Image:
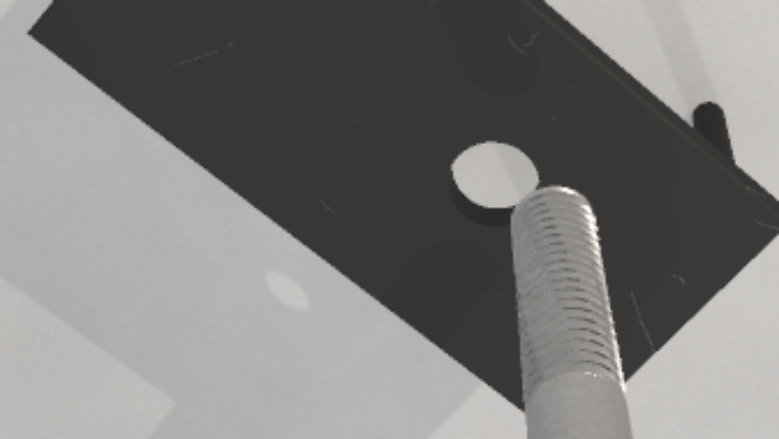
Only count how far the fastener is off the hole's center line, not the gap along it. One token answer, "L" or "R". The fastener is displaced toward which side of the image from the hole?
R
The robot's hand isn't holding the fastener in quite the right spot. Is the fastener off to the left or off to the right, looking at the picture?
It's off to the right.
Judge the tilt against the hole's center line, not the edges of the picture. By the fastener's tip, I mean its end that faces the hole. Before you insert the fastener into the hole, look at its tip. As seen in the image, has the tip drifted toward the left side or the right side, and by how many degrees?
The left side, 7 degrees
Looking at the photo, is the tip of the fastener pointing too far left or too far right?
It's pointing too far left.
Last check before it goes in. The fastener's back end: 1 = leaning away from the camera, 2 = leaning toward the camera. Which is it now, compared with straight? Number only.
1
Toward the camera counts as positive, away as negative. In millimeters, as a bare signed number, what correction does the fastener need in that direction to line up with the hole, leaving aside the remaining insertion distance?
-2
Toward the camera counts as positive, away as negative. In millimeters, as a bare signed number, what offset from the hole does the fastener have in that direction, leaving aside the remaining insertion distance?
2
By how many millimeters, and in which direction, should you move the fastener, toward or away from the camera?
2 mm away from the camera
